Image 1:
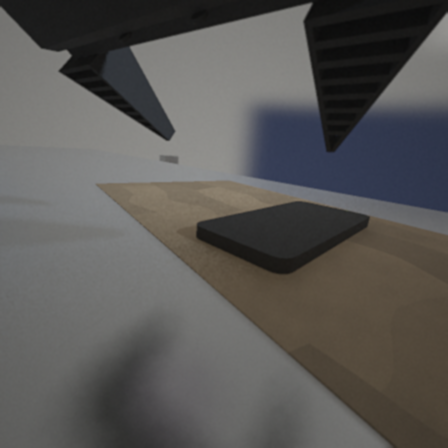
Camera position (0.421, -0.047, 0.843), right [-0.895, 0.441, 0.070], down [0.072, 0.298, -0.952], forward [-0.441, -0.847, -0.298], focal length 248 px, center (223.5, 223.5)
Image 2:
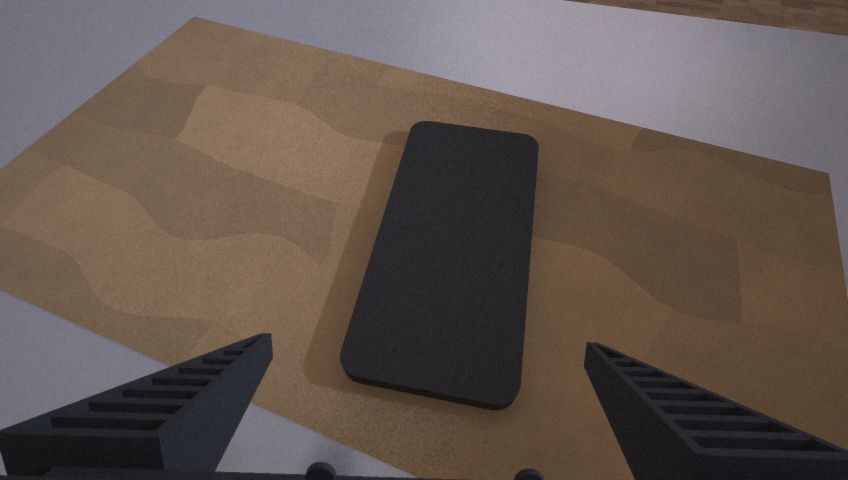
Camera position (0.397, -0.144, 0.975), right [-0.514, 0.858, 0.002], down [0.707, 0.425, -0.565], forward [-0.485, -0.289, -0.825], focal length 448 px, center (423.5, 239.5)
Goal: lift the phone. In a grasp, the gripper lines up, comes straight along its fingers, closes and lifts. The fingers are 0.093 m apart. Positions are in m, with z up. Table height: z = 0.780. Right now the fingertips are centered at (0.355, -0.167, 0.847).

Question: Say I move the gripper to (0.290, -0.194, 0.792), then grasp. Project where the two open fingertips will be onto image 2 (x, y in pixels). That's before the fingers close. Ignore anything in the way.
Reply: (352, 249) and (543, 254)

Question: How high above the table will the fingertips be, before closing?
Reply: 0.012 m

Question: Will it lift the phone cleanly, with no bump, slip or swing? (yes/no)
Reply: no
